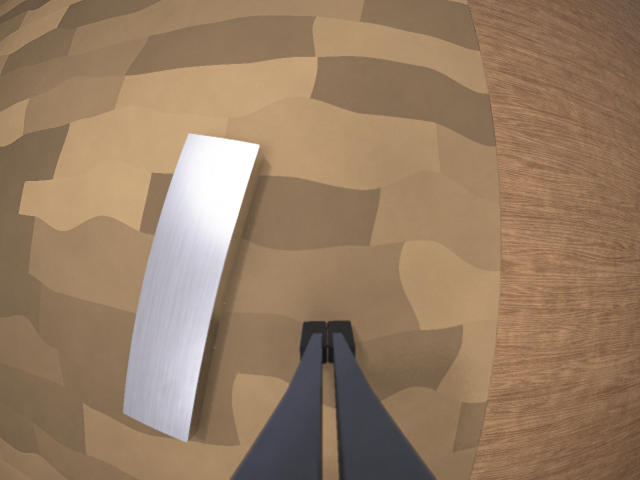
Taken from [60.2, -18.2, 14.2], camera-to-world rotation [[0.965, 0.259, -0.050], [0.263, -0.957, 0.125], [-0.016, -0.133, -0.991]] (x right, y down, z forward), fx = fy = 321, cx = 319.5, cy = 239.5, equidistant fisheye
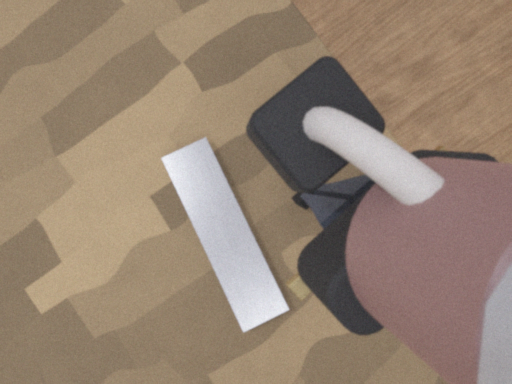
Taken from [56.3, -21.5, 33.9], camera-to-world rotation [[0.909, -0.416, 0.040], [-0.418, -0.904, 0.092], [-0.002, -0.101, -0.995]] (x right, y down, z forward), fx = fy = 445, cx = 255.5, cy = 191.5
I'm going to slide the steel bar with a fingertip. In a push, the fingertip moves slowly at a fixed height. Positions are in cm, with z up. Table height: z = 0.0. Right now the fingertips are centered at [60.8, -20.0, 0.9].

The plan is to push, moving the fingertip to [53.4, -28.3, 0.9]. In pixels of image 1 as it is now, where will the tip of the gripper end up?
[140, 433]

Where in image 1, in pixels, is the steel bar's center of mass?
[184, 289]

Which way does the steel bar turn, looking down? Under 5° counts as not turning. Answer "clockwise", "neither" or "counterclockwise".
clockwise
